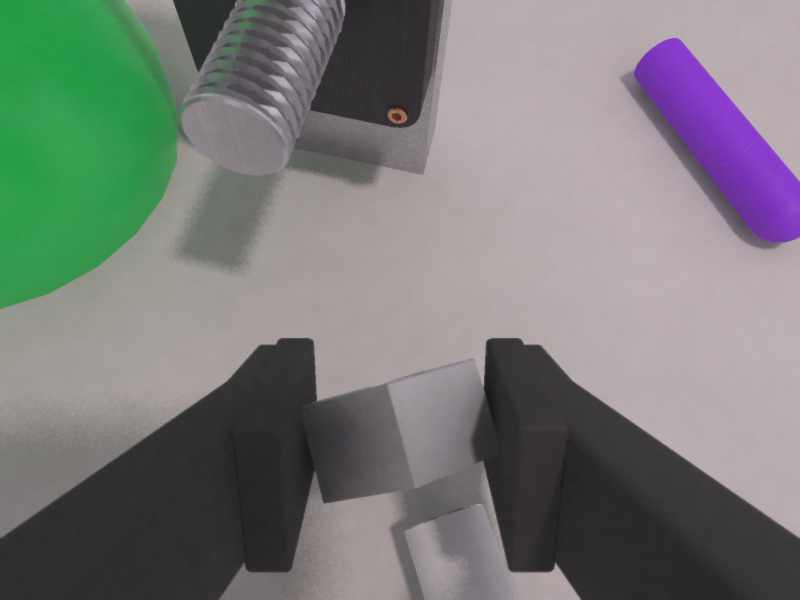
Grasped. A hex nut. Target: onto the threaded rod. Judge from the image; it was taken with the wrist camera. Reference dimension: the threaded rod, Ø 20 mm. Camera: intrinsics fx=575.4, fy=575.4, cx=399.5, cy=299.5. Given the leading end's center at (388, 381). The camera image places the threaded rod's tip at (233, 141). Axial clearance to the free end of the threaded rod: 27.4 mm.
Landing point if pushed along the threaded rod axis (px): (417, 261)
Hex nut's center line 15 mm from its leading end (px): (408, 458)

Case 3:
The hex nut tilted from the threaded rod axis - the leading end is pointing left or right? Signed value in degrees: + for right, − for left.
-32

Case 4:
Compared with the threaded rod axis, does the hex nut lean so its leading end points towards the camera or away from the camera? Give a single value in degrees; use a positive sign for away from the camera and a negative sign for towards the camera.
-12

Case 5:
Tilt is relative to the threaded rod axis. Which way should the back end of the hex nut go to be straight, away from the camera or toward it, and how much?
Toward the camera, 12 degrees.
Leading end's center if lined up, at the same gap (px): (171, 275)
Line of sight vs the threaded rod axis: 55°

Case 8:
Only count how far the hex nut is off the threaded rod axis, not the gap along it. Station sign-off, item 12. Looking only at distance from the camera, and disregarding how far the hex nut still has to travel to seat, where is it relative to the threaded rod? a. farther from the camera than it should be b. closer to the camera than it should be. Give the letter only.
a

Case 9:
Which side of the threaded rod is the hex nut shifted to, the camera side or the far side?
The far side, 18.1 mm.

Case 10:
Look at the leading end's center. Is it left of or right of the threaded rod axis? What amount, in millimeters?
Right, 40.3 mm

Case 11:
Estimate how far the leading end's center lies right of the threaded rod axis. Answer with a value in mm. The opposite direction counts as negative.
+40.3
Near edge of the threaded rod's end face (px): (234, 106)
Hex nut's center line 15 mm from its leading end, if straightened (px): (369, 459)
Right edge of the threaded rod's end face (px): (283, 159)
